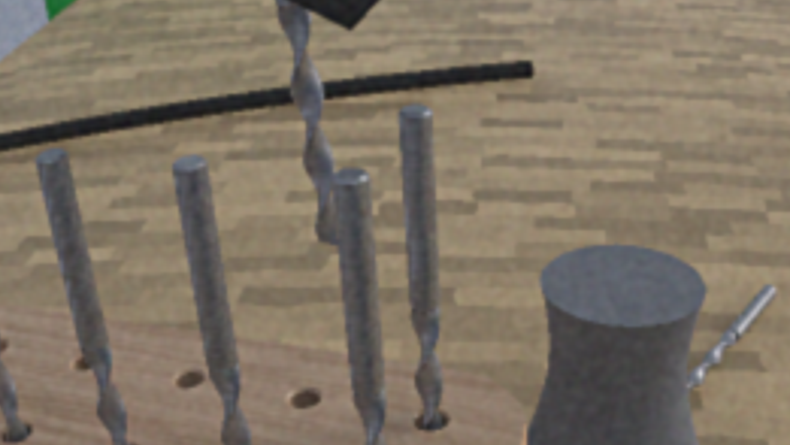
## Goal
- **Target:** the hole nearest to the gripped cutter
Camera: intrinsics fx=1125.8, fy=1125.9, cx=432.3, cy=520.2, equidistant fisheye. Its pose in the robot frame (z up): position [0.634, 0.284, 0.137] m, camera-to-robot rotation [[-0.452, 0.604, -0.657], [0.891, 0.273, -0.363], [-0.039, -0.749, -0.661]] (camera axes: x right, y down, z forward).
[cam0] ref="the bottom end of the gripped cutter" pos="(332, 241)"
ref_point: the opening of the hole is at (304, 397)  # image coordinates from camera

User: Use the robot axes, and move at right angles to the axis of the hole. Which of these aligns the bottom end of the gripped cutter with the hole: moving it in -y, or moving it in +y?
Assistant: -y

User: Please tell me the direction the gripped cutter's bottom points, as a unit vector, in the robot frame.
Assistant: [-0.04, 0.05, -1.00]

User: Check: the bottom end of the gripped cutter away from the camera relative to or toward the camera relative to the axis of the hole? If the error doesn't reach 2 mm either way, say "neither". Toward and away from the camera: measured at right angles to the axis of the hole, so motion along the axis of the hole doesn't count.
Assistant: neither

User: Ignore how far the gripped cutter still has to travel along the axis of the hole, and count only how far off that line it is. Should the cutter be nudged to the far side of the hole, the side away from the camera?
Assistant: No

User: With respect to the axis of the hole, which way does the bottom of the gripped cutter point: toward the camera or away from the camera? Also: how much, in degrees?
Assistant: 0.2° away

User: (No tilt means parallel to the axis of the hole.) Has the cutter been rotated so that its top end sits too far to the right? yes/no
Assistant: no

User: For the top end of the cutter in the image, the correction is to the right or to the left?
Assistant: right

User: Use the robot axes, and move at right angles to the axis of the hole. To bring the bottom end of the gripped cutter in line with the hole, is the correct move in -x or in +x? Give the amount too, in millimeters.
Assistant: 4 mm +x

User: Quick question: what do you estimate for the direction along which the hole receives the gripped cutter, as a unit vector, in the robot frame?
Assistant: [0.00, 0.00, -1.00]

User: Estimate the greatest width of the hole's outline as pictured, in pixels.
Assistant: 31

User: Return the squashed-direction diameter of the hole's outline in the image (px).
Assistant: 18

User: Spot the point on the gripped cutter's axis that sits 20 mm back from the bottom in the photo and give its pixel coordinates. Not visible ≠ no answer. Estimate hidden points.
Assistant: (307, 94)

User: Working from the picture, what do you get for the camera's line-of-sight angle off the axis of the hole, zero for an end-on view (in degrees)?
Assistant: 55.4

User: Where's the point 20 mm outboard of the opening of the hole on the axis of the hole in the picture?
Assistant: (287, 268)

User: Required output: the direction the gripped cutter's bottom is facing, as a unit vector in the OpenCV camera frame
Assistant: [0.10, 0.74, 0.67]

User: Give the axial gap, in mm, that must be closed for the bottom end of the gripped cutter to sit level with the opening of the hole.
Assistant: 22 mm

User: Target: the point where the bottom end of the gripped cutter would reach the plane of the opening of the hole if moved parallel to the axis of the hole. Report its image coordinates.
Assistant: (346, 387)

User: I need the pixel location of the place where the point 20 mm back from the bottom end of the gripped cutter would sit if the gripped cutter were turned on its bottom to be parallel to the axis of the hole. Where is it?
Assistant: (318, 92)
